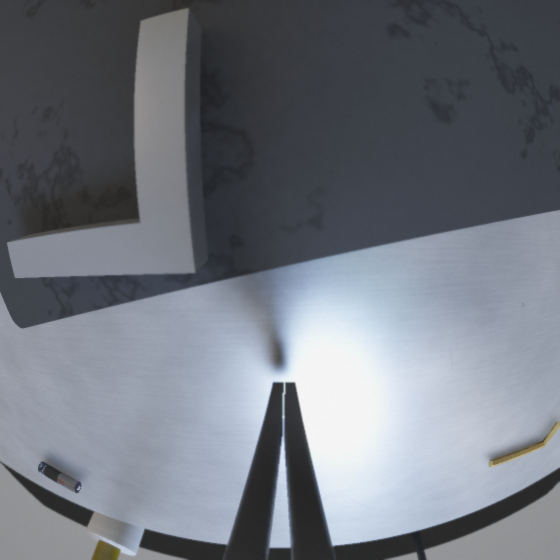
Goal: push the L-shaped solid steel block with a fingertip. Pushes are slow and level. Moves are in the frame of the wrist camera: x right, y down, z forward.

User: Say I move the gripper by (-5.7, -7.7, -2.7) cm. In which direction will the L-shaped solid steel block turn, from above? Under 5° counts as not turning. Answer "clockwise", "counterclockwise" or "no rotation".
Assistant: counterclockwise

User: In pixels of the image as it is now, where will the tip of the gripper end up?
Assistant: (108, 176)
